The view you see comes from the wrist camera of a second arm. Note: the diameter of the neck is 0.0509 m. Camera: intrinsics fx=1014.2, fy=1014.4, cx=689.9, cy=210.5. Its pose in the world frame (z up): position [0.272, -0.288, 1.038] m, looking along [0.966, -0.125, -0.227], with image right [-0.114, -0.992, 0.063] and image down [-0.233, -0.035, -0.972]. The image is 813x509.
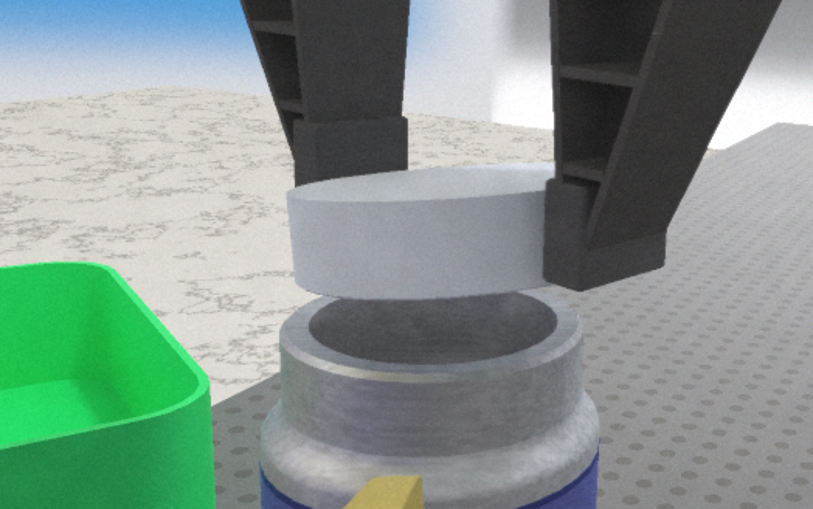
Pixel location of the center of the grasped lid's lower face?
(467, 263)
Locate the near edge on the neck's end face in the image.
(433, 373)
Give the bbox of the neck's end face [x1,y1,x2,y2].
[286, 277, 576, 373]
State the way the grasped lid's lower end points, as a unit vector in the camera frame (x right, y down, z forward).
[0.04, 0.99, 0.14]
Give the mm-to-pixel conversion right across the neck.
5.9
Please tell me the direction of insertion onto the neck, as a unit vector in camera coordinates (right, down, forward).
[-0.06, 0.97, 0.23]
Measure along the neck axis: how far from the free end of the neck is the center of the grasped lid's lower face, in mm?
11.3 mm
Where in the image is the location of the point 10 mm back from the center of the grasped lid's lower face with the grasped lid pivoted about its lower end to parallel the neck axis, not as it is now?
(468, 205)
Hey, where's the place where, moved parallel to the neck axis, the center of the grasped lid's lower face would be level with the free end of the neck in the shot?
(466, 327)
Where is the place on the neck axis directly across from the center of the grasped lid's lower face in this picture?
(437, 256)
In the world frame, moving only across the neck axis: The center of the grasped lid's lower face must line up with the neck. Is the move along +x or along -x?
+x
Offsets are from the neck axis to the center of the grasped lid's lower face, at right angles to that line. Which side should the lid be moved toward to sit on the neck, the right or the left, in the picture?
left
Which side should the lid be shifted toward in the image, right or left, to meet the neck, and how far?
Left, 5.1 mm
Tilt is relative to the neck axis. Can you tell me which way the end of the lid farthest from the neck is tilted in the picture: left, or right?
Left
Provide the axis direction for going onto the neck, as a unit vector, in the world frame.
[0.00, 0.00, -1.00]
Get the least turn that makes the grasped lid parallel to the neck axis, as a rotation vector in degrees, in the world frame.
[5, -6, 0]
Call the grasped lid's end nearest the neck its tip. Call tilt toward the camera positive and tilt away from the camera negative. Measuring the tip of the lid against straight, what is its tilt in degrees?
+6°
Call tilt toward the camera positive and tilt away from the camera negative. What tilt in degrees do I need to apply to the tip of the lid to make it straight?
-6°
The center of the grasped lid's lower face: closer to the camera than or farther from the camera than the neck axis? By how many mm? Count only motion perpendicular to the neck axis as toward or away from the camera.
closer, 4.3 mm
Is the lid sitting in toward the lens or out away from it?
in
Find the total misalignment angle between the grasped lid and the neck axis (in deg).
8°
